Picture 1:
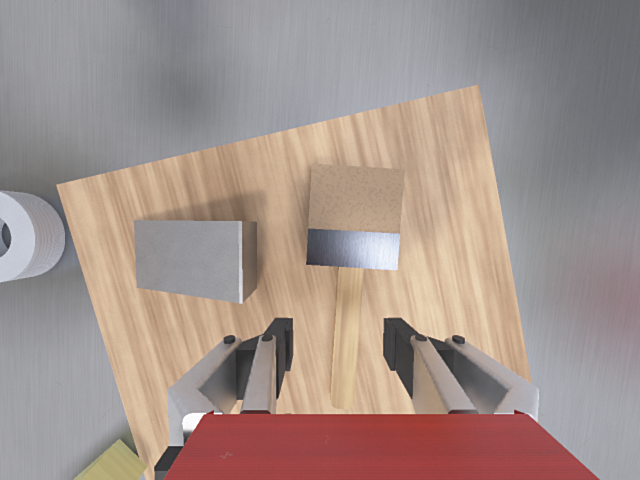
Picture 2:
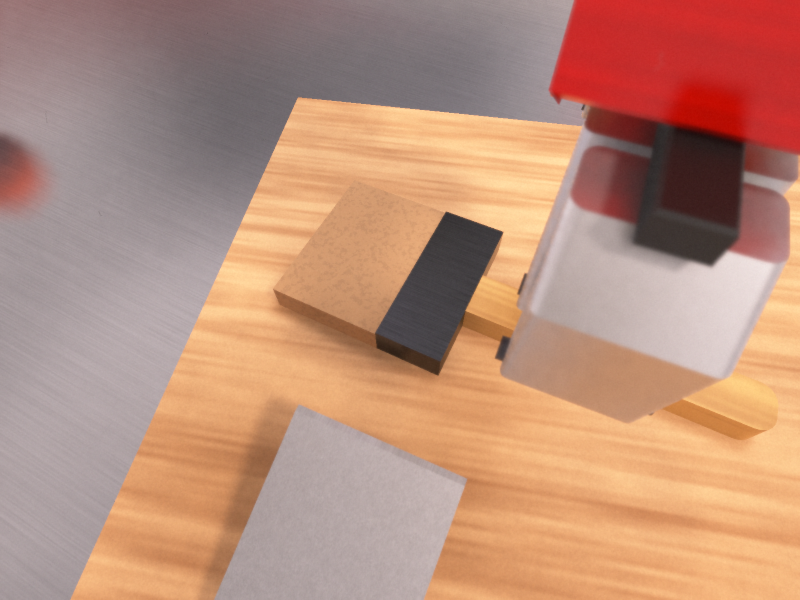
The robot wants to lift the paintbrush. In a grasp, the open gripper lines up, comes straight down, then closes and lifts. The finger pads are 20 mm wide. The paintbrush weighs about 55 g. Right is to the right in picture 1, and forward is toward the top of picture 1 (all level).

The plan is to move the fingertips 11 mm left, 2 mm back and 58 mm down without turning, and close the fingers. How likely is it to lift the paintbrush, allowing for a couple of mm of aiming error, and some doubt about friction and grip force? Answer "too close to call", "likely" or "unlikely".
unlikely

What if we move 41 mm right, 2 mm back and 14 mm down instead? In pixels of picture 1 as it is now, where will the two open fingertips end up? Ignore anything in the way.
(366, 327) and (446, 327)

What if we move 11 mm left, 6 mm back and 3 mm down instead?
(273, 344) and (360, 344)

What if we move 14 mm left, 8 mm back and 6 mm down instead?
(269, 346) and (354, 346)

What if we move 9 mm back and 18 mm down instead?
(296, 337) and (374, 337)

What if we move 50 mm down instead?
(300, 303) and (364, 303)

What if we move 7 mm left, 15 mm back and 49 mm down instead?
(291, 324) and (354, 324)
